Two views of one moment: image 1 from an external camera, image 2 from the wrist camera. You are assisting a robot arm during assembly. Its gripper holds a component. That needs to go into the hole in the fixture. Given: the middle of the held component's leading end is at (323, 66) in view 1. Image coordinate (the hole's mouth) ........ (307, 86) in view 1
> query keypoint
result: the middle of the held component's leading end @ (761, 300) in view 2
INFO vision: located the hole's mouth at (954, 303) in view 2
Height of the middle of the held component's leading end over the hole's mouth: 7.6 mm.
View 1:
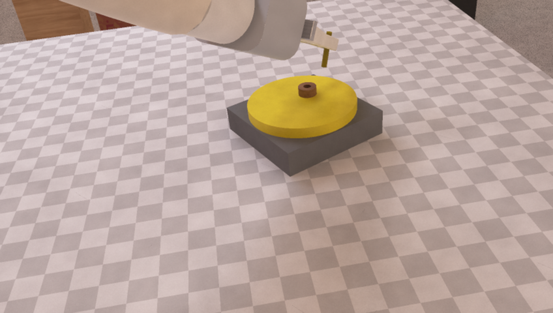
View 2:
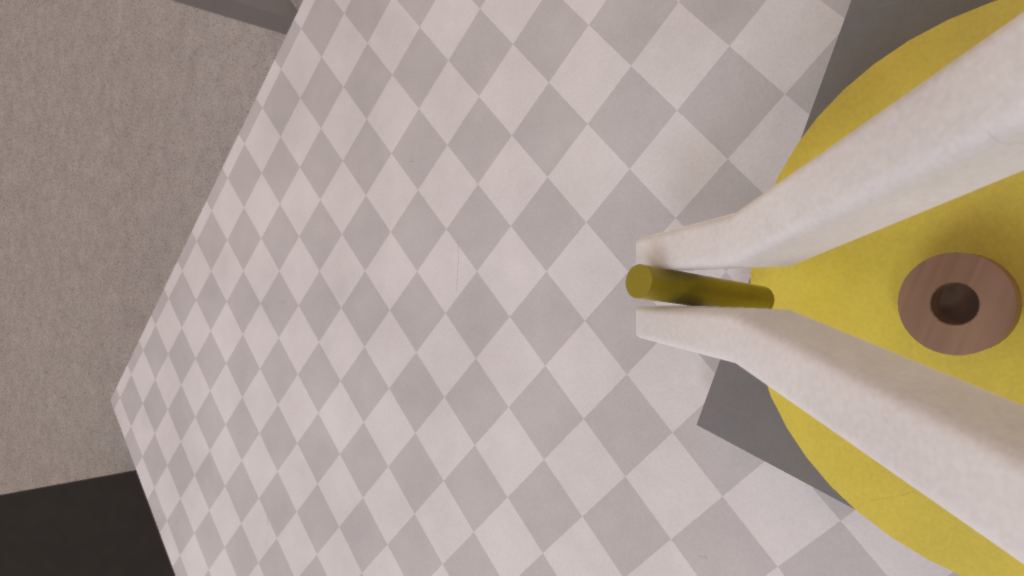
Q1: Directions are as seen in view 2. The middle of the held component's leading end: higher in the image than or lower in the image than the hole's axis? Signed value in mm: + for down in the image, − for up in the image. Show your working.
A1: Leading end at (761, 300), hole at (954, 303)
Gap along the axis ≈ 7.6 mm
Pushed straight in, it lands at (775, 300)
Its miss has a component of 1.6 px up in the image
Scale that way ≈ 5.23 px/mm
Offset = 1.6 / 5.23 = 0.3 mm
Final answer: -0.3
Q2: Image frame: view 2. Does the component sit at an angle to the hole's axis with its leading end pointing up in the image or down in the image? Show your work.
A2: Leading end at (761, 300)
30 mm back along its center line: (662, 284)
If it were straight, that would be at (691, 302)
The difference has a component of 17.8 px up in the image
At about 5.92 px/mm, that's 17.8 / 5.92 = 3.0 mm
Its rear end leans asin(3.0 / 30) = 6° that way, so its leading end points down in the image
Final answer: Down
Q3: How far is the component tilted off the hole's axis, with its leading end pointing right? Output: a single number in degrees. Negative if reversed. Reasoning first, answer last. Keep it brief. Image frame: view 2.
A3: Leading end at (761, 300)
30 mm back along its center line: (662, 284)
If it were straight, that would be at (691, 302)
The difference has a component of 31.7 px left
At about 5.38 px/mm, that's 31.7 / 5.38 = 5.9 mm
Its rear end leans asin(5.9 / 30) = 11° that way, so its leading end points right
Final answer: 11
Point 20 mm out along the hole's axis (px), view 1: (305, 67)
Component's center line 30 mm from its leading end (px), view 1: (328, 38)
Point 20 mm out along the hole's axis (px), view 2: (930, 305)
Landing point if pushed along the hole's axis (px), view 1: (324, 73)
